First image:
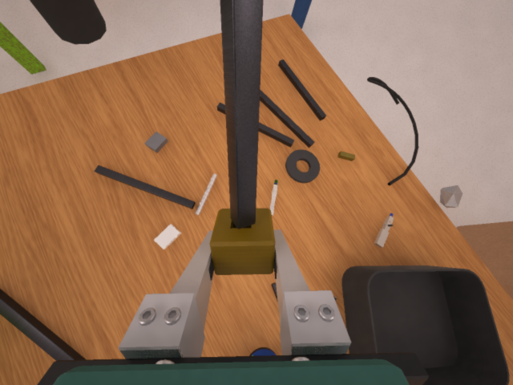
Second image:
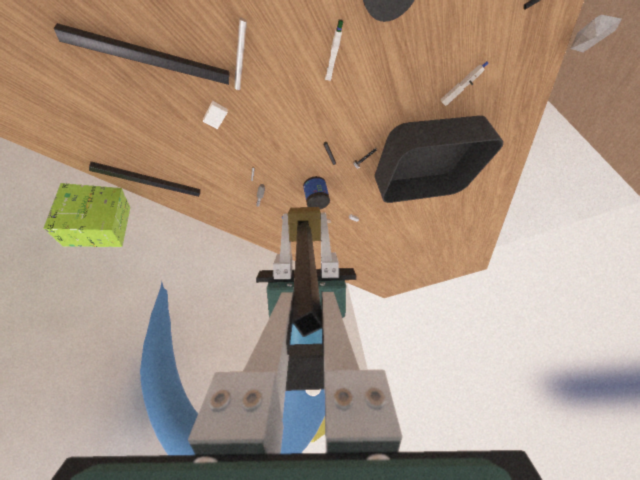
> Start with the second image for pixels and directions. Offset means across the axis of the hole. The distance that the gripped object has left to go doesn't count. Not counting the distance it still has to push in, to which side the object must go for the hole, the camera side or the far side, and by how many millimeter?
To the camera side, 1.3 mm.
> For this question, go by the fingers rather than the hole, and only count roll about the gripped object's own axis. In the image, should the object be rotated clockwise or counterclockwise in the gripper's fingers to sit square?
clockwise
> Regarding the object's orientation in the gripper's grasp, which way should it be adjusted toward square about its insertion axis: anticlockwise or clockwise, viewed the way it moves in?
Clockwise
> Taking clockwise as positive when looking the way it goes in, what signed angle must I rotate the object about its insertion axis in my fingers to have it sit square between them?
28°
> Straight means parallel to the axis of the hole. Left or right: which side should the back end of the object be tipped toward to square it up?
Left
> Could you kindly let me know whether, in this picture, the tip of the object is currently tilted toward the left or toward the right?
The tip is tilted toward the left.
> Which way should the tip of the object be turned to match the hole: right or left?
Right
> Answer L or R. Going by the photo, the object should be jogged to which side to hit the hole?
L
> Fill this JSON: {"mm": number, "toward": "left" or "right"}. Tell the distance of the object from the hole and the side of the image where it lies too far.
{"mm": 1.2, "toward": "right"}
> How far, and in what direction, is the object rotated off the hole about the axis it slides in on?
28 degrees counterclockwise
